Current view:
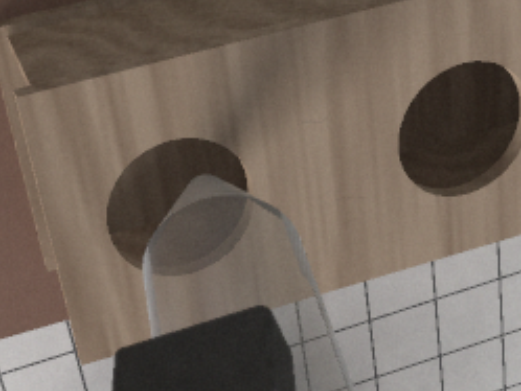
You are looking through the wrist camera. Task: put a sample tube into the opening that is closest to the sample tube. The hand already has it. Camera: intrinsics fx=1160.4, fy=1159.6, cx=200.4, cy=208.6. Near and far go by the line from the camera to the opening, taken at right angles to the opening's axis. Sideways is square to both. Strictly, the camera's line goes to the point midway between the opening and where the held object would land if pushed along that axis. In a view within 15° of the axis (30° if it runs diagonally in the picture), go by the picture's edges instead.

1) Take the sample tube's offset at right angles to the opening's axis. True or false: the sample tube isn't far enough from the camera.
True
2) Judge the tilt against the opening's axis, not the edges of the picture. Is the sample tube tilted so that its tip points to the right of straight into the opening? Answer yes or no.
yes
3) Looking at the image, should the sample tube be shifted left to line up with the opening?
Yes
